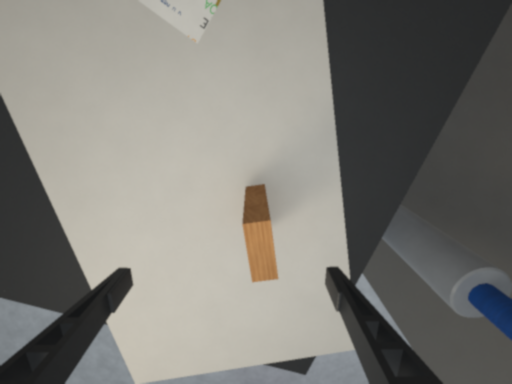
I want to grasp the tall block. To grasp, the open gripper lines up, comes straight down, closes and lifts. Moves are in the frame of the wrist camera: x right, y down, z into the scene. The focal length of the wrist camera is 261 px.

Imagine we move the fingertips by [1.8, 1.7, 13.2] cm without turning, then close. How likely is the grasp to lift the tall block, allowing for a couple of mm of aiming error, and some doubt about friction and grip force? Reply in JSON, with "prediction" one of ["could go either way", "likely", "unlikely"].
{"prediction": "could go either way"}

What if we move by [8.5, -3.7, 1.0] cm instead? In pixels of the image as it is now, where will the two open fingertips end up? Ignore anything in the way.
[321, 190] and [496, 190]

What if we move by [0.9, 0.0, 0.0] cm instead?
[153, 276] and [345, 275]

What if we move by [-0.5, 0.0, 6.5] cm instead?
[170, 245] and [292, 245]

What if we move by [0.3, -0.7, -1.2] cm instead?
[125, 268] and [341, 267]

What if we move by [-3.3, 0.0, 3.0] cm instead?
[97, 258] and [251, 258]

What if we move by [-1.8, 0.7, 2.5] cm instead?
[121, 274] and [279, 273]

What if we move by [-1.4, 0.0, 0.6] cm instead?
[107, 271] and [291, 270]

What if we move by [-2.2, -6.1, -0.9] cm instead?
[67, 130] and [277, 130]
